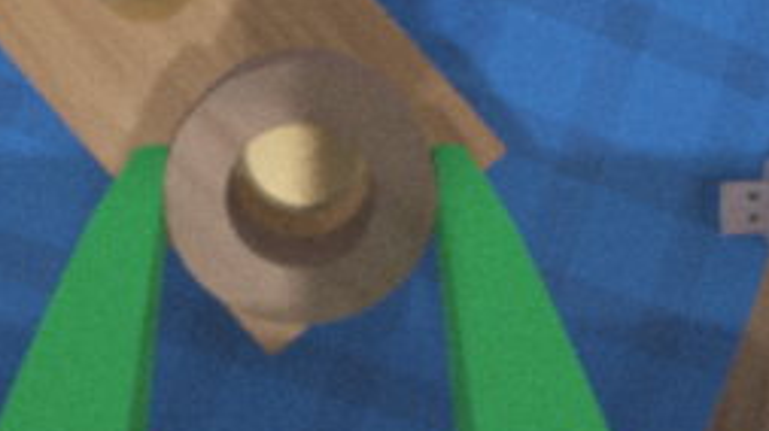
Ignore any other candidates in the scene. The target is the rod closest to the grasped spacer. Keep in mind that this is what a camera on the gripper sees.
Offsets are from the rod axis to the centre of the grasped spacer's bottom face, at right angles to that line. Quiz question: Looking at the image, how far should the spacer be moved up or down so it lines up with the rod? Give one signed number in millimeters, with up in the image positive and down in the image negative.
+2.8 mm
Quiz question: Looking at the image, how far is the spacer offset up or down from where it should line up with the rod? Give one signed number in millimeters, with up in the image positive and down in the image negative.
-2.8 mm
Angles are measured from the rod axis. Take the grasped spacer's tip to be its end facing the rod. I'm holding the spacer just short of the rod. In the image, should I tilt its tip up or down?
Down
